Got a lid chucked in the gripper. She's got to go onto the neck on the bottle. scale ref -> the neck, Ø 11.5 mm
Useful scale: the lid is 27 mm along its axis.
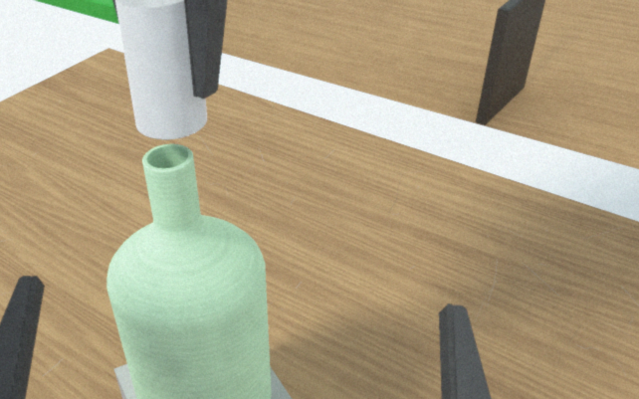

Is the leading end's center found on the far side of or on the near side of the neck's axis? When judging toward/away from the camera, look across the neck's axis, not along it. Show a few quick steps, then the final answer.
Leading end at (171, 122), neck at (167, 156)
Gap along the axis ≈ 7.0 mm
Pushed straight on, it lands at (175, 149)
Its miss has a component of 5.6 px to the far side
Scale that way ≈ 2.32 px/mm
Offset = 5.6 / 2.32 = 2.4 mm
Answer: Far side
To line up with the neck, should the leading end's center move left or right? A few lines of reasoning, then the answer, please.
Leading end at (171, 122), neck at (167, 156)
Gap along the axis ≈ 7.0 mm
Pushed straight on, it lands at (175, 149)
Its miss has a component of 9.2 px right
Scale that way ≈ 4.42 px/mm
Offset = 9.2 / 4.42 = 2.1 mm
Answer: Left
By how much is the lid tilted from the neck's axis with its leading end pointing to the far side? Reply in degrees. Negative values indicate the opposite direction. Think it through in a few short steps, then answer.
If it were straight, the lid would be seen about 62° from end-on
It's seen about 62° from end-on
Its upper end leans 62 - 62 = 0°
Answer: 0
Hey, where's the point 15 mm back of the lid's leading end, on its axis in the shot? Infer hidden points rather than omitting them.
(163, 55)
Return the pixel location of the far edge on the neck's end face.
(165, 143)
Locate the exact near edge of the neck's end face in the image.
(169, 170)
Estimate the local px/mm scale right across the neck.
4.5
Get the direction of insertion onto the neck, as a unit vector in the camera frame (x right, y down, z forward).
[0.09, 0.72, 0.69]
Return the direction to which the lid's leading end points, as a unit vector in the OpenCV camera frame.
[0.07, 0.73, 0.68]
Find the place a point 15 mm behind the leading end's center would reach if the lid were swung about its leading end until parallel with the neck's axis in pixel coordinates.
(162, 56)
